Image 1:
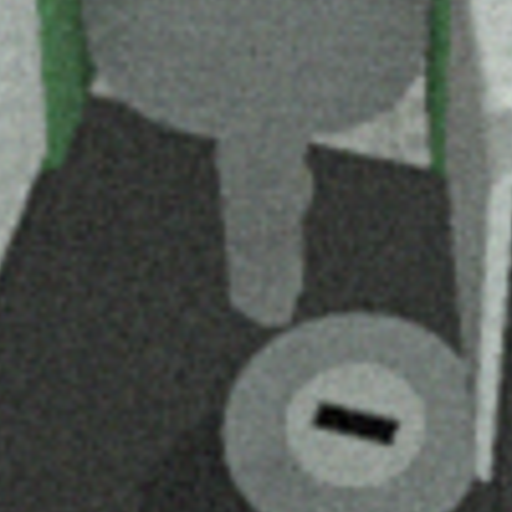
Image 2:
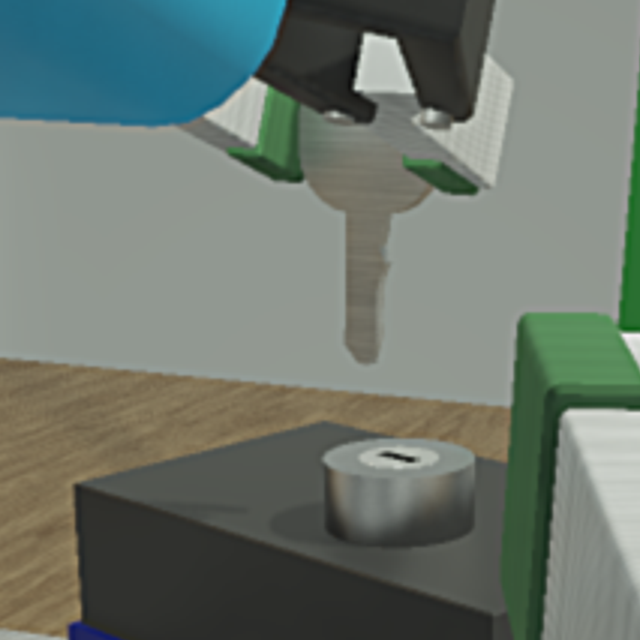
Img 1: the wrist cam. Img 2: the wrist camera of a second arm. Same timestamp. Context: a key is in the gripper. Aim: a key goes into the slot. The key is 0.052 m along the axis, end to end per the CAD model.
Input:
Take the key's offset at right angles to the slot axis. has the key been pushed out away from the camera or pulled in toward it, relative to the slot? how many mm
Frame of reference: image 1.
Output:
pushed out away from the camera, 2.9 mm
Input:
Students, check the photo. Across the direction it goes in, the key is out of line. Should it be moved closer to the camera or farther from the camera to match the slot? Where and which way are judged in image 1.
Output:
Closer
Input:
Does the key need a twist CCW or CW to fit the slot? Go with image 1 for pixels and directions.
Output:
It needs a 16.0° twist CW.
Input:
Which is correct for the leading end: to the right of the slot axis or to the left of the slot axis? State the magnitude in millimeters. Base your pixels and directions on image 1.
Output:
7.0 mm left
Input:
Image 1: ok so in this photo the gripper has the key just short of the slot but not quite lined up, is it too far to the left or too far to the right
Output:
too far to the left
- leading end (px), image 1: [275, 314]
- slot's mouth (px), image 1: [355, 423]
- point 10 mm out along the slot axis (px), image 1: [354, 367]
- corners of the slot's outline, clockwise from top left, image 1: [319, 400], [401, 420], [392, 447], [309, 426]
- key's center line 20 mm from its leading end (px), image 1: [267, 168]
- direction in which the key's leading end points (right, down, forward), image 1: [-0.02, 0.75, 0.66]
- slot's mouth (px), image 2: [398, 457]
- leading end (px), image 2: [367, 363]
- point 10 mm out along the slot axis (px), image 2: [398, 400]
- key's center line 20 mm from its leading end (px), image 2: [369, 246]
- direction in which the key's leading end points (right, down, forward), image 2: [-0.01, 0.97, 0.25]
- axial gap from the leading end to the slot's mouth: 15.3 mm
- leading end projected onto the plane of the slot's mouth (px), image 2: [368, 449]
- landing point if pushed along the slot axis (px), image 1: [283, 402]
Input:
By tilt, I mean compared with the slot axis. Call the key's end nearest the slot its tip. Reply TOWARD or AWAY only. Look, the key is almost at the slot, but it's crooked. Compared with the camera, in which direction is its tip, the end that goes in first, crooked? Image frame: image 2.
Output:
TOWARD
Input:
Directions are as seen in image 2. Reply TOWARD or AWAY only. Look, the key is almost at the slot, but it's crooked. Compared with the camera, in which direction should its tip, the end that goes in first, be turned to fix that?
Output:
AWAY
